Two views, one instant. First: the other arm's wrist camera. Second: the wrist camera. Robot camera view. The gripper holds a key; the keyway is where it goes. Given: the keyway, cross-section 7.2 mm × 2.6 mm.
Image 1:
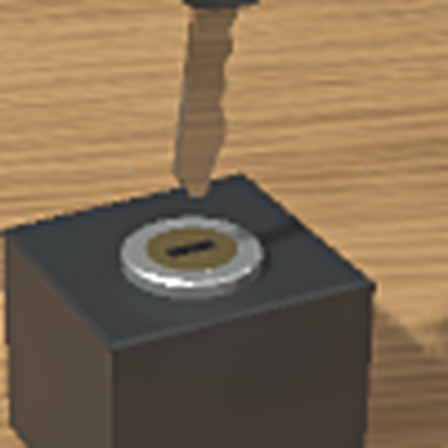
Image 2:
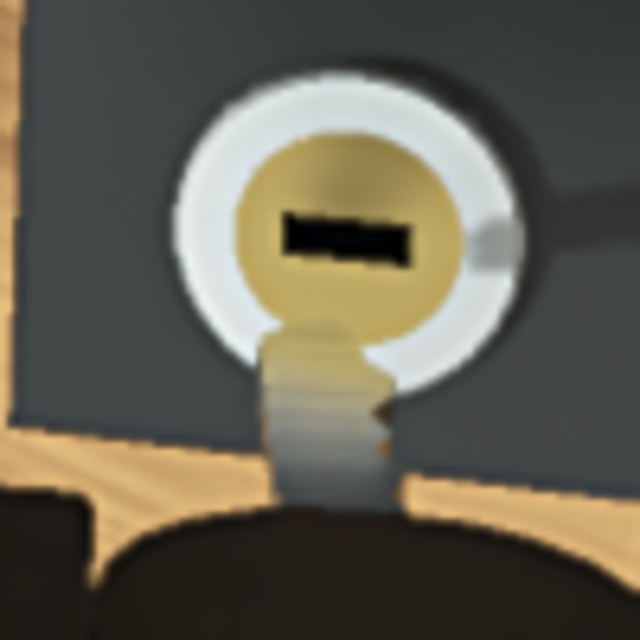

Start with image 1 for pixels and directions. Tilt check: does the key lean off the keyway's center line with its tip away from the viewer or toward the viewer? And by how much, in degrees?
Toward, 7 deg
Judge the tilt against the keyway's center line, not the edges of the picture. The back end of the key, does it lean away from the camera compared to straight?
Yes
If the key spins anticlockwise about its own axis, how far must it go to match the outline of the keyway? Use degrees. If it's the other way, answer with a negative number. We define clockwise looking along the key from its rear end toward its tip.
0
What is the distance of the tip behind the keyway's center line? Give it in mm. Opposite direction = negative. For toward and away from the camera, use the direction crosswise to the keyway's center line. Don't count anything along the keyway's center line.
-2.1
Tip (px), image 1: (195, 193)
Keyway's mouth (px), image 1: (191, 248)
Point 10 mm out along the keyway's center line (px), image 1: (192, 183)
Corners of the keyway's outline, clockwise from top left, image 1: (163, 250), (210, 239), (219, 247), (172, 258)
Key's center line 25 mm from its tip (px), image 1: (217, 12)
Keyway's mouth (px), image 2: (346, 239)
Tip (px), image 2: (319, 339)
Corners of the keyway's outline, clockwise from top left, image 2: (282, 211), (414, 224), (411, 268), (280, 255)
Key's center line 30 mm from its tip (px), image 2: (366, 587)
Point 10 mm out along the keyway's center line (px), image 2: (333, 305)
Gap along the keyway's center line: 9.6 mm
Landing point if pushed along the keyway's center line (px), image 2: (333, 274)
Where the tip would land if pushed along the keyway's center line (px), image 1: (194, 256)
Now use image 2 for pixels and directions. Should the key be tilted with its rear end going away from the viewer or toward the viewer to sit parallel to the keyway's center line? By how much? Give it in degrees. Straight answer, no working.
Away, 4 deg
